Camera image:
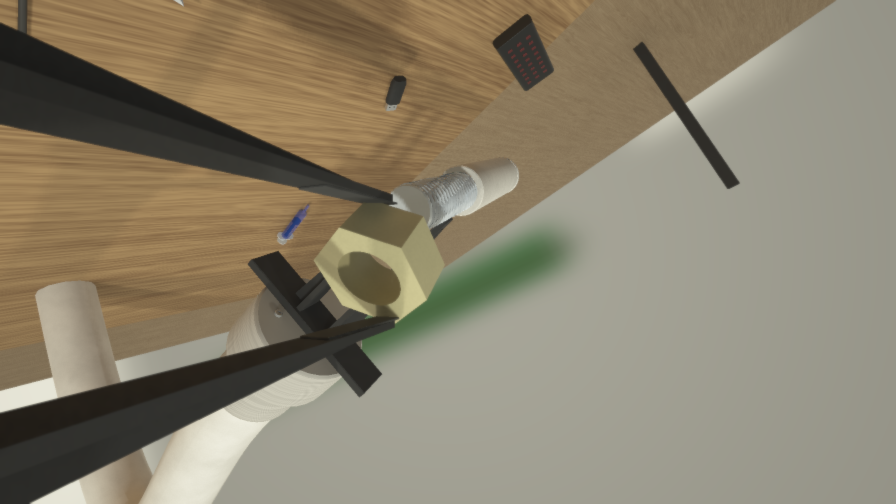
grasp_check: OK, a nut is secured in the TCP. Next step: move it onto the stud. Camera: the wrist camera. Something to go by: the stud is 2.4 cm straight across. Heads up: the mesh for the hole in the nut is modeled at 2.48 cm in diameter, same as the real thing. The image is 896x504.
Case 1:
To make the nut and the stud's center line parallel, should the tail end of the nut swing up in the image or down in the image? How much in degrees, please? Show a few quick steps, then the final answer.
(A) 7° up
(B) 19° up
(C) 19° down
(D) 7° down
Leading end at (392, 246)
20 mm back along its center line: (369, 278)
If it were straight, that would be at (364, 261)
The difference has a component of 18.3 px down in the image
At about 2.82 px/mm, that's 18.3 / 2.82 = 6.5 mm
Its tail end leans asin(6.5 / 20) = 19° that way, so its leading end points up in the image
=> B

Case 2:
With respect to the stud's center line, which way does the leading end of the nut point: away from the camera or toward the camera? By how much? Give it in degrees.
7° toward

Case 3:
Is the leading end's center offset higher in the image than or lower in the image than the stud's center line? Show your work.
Leading end at (392, 246), stud at (407, 210)
Gap along the axis ≈ 22.7 mm
Pushed straight on, it lands at (417, 234)
Its miss has a component of 25.5 px down in the image
Scale that way ≈ 2.25 px/mm
Offset = 25.5 / 2.25 = 11.3 mm
=> Lower

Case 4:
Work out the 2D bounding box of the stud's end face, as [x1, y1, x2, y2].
[386, 185, 430, 234]

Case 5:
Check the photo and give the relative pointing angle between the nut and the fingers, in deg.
36

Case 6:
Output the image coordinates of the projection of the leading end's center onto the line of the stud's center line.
(381, 220)

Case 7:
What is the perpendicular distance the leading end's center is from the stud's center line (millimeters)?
11.3
